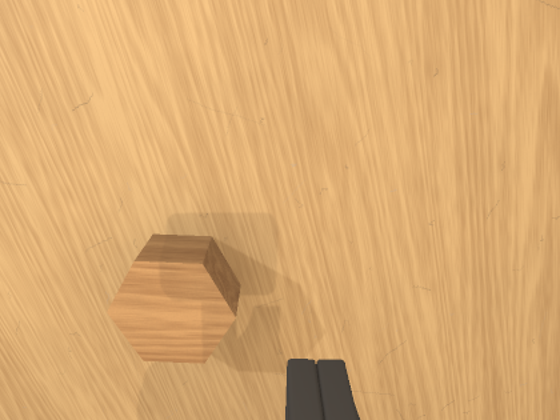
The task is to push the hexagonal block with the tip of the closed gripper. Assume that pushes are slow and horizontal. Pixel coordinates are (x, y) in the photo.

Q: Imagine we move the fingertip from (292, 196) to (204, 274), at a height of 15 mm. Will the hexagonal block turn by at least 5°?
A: No.
